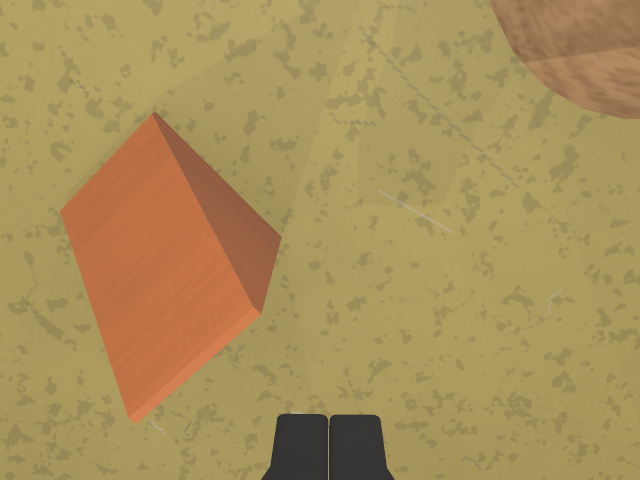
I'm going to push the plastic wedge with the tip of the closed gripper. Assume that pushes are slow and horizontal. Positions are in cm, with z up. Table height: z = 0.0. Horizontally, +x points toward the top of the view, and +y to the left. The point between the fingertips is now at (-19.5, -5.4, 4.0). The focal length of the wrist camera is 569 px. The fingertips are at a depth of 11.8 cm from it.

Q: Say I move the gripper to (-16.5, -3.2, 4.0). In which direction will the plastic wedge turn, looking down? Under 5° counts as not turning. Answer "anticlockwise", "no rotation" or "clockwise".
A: anticlockwise

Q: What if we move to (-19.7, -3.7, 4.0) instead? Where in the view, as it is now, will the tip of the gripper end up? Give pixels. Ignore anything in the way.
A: (249, 458)
